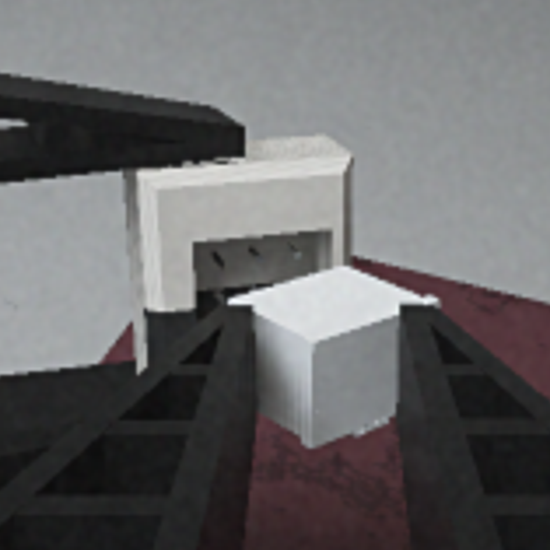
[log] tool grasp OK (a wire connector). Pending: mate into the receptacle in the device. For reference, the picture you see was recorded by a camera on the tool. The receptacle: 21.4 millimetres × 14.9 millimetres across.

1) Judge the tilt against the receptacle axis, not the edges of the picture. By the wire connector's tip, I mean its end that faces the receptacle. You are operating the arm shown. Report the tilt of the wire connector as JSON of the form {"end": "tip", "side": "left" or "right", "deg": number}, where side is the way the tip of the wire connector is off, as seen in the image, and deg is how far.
{"end": "tip", "side": "left", "deg": 23}
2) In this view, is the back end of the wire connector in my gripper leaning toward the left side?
No
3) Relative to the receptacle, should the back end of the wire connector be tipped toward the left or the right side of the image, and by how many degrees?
Toward the left side, 23 degrees
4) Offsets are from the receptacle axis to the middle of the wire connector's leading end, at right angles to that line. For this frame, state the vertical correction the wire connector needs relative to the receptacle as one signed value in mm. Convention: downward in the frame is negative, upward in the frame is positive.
+3.3 mm
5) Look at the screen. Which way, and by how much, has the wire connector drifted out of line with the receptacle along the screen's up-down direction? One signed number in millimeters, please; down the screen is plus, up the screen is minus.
+3.3 mm
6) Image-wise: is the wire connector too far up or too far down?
Too far down
